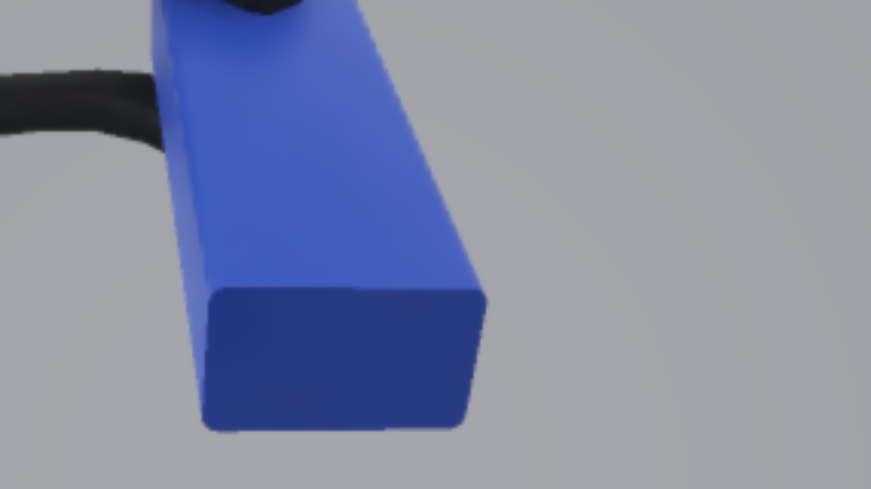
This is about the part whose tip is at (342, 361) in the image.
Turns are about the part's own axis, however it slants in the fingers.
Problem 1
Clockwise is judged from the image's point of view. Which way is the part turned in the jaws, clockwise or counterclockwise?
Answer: Counterclockwise
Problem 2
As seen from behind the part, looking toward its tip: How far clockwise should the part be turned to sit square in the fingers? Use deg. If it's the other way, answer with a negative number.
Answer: -6
